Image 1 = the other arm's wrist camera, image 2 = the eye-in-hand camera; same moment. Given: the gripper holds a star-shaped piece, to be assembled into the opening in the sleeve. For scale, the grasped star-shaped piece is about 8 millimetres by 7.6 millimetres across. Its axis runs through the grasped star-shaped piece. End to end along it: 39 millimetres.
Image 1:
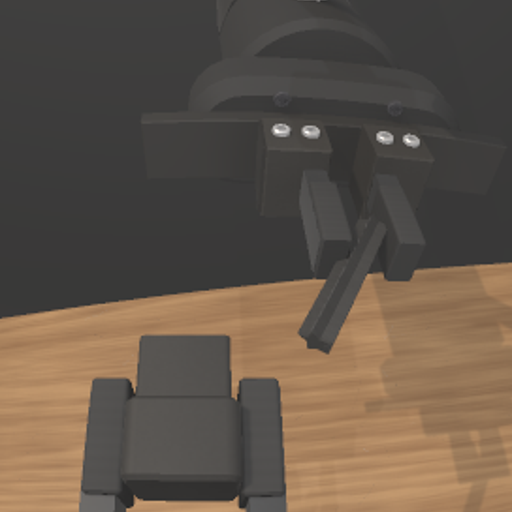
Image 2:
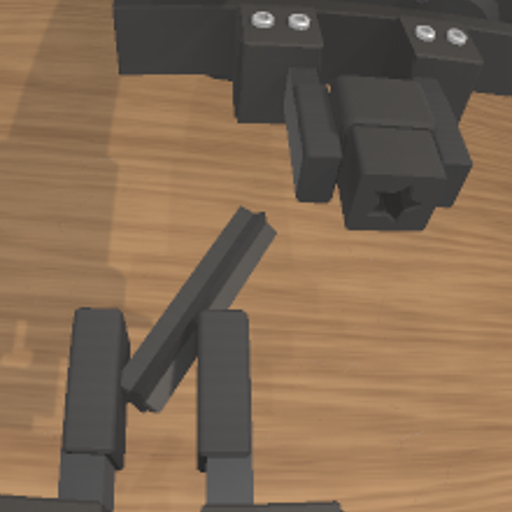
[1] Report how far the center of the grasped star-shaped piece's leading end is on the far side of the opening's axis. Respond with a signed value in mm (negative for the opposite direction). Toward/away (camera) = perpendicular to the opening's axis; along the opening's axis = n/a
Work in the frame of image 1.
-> 4

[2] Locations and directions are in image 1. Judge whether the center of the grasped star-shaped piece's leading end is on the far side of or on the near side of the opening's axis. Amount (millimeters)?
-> 4 mm to the far side

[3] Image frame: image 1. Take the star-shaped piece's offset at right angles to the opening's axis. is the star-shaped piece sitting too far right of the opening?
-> yes

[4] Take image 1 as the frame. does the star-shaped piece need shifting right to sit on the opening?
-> no

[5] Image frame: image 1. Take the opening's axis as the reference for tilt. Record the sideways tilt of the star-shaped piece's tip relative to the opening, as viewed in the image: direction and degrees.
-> Left, 30°

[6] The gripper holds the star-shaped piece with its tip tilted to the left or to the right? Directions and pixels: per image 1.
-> The tip is tilted to the left.
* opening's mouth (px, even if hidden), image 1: [186, 356]
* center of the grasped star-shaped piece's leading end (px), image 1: [315, 343]
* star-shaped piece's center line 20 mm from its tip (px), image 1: [349, 276]
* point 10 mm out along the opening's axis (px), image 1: [188, 313]
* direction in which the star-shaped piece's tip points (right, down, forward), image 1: [-0.50, 0.76, -0.41]
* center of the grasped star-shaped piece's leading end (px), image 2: [257, 221]
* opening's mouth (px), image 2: [395, 204]
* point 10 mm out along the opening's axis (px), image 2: [405, 248]
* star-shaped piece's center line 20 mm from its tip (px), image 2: [199, 305]
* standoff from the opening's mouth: 4 mm
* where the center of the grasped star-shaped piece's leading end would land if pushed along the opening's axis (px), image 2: [256, 205]
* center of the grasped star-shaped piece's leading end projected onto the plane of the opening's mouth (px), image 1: [316, 358]

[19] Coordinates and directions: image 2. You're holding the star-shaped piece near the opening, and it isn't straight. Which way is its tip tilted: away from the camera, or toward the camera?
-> away
